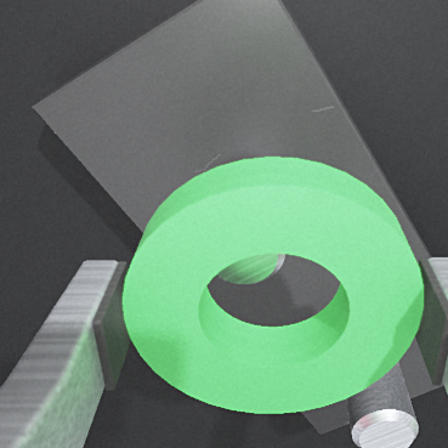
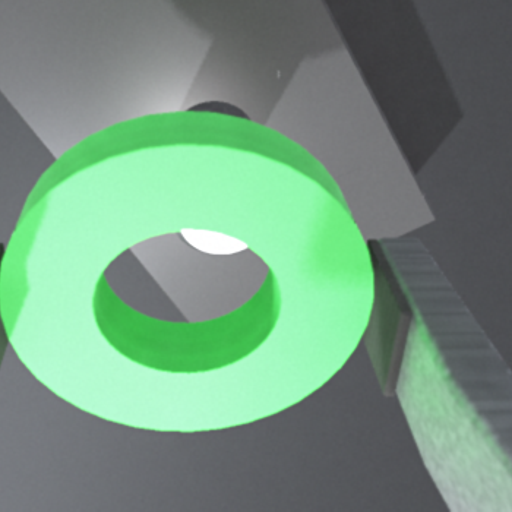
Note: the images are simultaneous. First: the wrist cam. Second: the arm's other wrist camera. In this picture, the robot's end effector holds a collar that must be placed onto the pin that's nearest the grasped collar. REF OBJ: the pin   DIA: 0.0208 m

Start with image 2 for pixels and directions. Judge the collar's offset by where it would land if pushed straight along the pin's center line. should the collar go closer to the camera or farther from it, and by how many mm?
closer to the camera, 1.5 mm

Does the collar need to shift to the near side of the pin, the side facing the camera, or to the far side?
near

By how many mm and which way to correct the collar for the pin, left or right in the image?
7.3 mm right

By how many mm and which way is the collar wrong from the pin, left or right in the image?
7.3 mm left

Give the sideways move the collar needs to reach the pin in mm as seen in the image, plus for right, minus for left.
+7.3 mm
